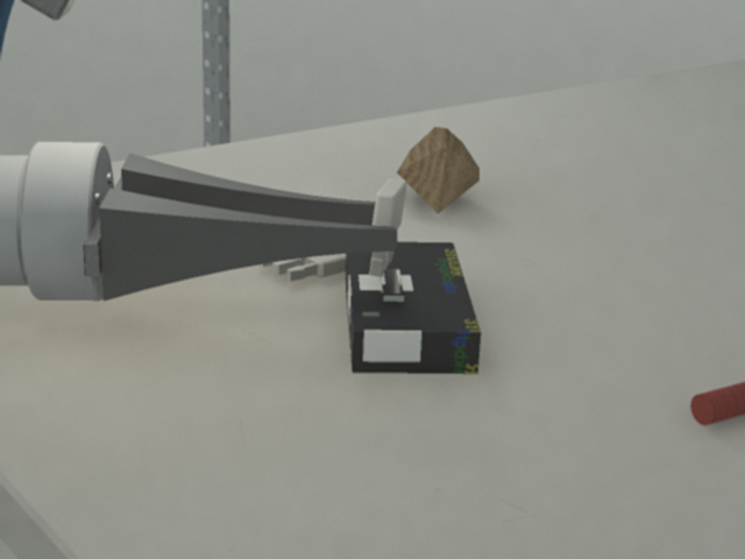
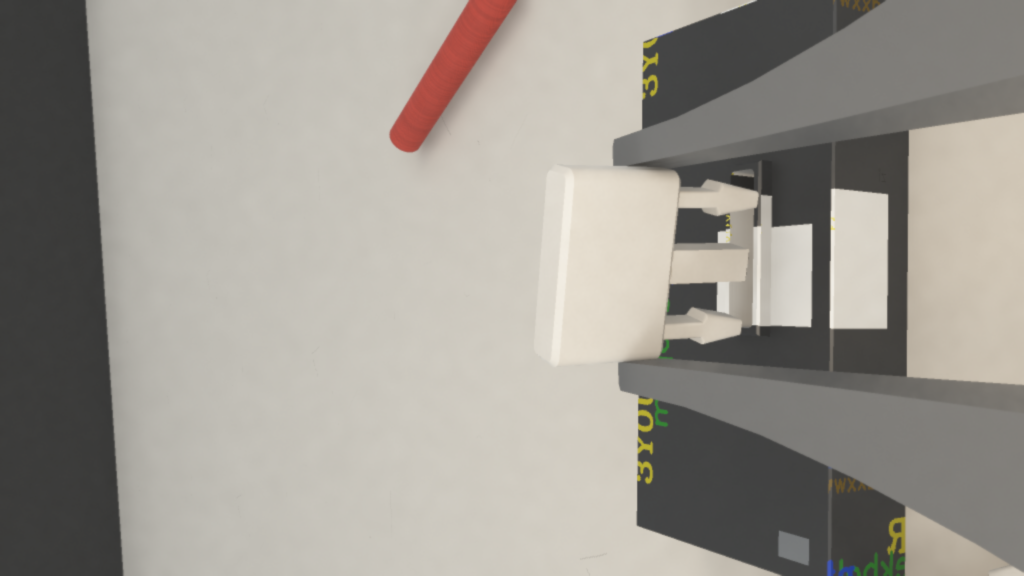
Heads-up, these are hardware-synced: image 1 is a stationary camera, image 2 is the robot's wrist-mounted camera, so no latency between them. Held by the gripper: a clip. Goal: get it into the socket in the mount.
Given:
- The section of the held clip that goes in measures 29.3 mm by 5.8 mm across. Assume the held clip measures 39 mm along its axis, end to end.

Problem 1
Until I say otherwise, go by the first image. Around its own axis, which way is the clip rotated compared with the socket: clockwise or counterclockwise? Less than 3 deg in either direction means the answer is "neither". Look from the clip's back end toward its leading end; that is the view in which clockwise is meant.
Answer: Clockwise
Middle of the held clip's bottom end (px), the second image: (739, 261)
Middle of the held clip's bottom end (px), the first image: (380, 267)
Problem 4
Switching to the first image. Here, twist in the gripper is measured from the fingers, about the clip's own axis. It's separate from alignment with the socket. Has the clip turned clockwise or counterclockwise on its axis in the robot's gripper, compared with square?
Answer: Clockwise
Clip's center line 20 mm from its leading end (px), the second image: (645, 264)
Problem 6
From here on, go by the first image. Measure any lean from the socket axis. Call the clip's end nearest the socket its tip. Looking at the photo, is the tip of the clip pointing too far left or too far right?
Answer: It's pointing too far left.
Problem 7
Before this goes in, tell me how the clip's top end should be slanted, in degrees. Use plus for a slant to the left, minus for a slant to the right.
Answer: +6°
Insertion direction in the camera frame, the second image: [0.86, 0.02, 0.50]
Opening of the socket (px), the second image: (741, 248)
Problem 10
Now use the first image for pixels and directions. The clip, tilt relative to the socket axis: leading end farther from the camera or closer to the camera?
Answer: Closer
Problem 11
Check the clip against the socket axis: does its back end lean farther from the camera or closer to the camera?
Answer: Farther
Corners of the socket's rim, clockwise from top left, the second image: (730, 172), (754, 168), (752, 328), (728, 327)
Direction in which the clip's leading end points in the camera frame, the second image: [0.91, -0.03, 0.41]
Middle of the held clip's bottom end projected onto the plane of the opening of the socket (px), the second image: (760, 262)
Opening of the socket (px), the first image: (391, 280)
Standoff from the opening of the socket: 5.2 mm
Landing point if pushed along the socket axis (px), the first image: (380, 278)
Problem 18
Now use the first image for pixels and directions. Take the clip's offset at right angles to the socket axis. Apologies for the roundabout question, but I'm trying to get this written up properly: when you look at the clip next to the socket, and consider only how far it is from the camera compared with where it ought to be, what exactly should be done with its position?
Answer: Move it closer to the camera
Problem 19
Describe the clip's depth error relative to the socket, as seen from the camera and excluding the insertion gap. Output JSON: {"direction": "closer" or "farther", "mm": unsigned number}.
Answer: {"direction": "farther", "mm": 2.4}
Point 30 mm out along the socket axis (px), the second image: (612, 241)
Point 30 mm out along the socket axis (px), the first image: (394, 219)
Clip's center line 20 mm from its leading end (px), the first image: (386, 226)
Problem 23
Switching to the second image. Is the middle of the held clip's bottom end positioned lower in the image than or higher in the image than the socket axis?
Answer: Lower
